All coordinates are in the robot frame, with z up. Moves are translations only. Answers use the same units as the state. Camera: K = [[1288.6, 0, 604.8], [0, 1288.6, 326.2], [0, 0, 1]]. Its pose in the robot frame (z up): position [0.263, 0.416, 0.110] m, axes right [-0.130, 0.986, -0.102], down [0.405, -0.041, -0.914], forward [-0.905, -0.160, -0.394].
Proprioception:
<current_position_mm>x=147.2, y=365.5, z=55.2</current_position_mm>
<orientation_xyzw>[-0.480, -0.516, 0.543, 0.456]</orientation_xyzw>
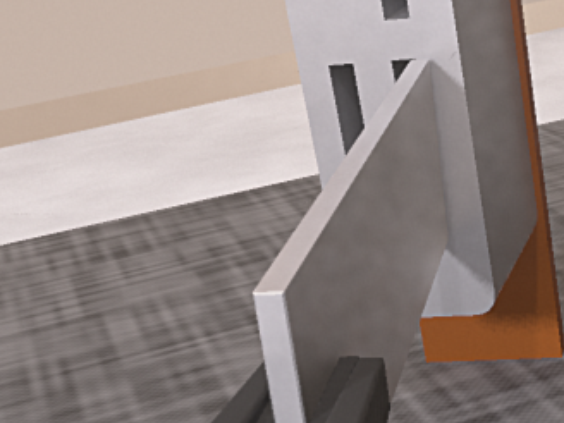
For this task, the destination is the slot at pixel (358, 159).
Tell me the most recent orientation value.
[-0.480, -0.516, 0.543, 0.456]
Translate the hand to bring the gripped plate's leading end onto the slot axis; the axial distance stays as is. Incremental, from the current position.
x=0.0, y=-12.7, z=-0.7
